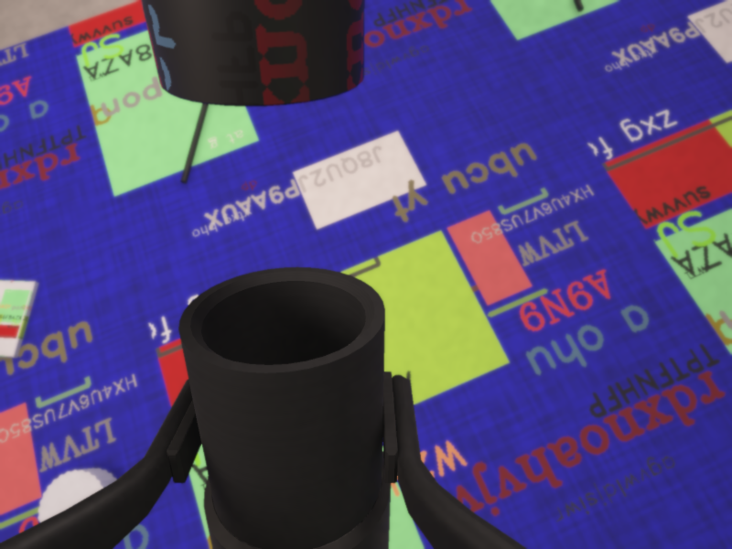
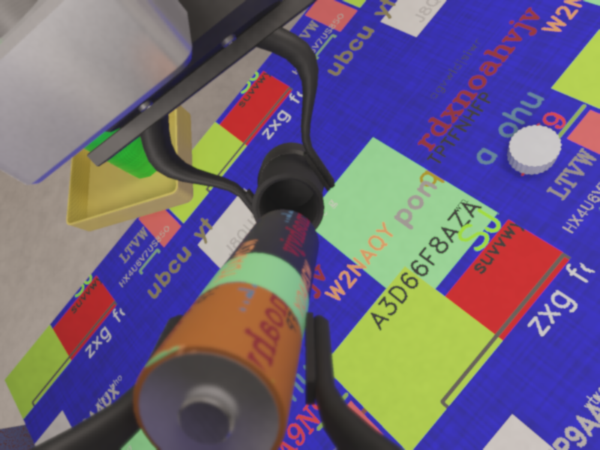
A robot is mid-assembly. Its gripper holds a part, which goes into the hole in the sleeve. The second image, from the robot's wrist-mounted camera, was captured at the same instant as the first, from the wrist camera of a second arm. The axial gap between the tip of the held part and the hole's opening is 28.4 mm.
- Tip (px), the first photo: (265, 79)
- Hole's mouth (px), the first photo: (284, 310)
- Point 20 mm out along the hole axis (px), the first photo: (271, 158)
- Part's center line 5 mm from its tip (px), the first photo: (260, 27)
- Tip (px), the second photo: (284, 243)
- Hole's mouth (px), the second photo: (288, 208)
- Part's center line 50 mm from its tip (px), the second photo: (244, 333)
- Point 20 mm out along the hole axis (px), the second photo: (285, 231)
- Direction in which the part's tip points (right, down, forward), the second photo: [0.11, -0.28, 0.95]
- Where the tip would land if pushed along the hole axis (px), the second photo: (287, 208)
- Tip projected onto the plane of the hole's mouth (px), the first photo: (285, 310)
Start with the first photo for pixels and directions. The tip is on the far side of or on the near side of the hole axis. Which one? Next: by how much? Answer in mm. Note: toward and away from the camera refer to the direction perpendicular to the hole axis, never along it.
Near side, 0.1 mm
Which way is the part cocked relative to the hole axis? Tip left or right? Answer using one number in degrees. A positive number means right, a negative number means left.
1
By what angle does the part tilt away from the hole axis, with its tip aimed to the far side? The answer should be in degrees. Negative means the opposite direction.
9
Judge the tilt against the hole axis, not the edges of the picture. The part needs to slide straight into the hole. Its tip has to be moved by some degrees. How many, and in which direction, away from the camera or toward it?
9 degrees, toward the camera.
